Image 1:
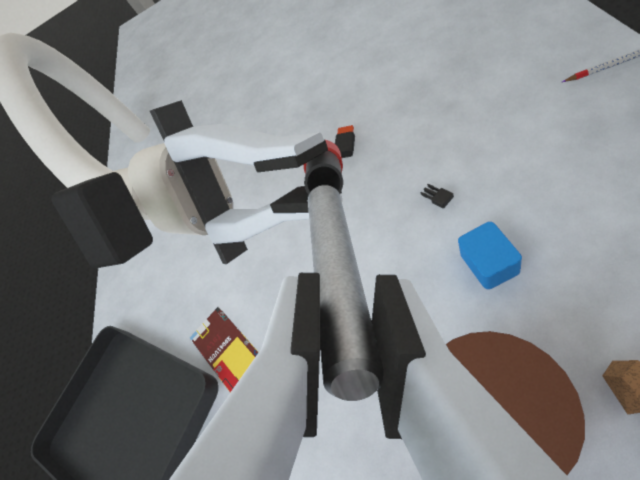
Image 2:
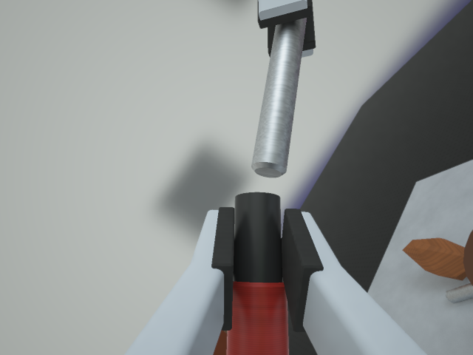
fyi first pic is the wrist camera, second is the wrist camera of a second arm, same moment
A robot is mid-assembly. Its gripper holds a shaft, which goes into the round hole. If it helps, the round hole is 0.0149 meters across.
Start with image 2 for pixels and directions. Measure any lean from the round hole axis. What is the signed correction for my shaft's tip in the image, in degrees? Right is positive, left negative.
9°

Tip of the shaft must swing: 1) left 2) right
2

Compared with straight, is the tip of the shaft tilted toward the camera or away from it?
The tip is tilted 2° toward the camera.

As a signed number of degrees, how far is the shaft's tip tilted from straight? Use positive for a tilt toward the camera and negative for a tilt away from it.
+2°

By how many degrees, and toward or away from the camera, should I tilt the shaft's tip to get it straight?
2 degrees, away from the camera.

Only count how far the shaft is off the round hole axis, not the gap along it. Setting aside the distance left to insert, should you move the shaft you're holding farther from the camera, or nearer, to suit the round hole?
Farther

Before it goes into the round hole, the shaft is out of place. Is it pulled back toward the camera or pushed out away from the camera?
Pulled back

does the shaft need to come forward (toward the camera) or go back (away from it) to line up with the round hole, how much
back, 0.9 mm

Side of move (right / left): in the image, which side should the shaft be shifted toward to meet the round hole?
Left

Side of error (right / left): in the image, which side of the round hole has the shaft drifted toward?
Right
